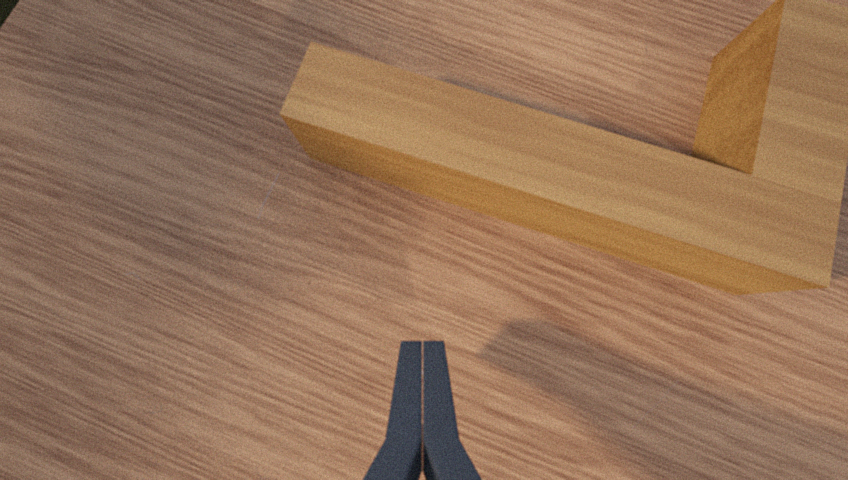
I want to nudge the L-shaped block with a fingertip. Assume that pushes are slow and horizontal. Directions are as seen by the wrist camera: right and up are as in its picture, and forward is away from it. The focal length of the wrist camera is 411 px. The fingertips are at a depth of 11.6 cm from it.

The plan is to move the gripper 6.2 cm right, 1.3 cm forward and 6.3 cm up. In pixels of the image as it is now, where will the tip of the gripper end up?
(621, 143)

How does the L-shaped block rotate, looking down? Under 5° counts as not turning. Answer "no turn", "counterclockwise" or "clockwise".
no turn
